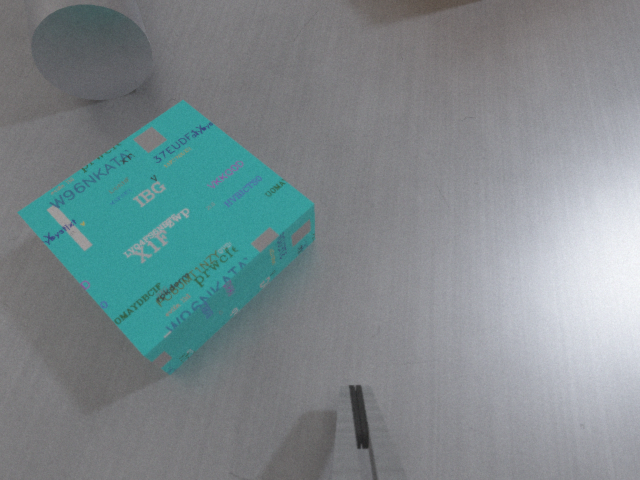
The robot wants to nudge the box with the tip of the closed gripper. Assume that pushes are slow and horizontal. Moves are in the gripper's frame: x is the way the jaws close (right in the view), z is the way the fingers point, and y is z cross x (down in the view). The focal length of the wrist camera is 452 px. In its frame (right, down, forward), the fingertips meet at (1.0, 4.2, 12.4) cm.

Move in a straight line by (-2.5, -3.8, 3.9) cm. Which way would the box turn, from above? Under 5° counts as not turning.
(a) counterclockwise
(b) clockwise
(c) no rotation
a

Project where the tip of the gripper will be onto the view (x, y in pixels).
(271, 222)

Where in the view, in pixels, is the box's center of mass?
(177, 227)

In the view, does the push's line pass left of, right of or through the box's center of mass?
Right of it
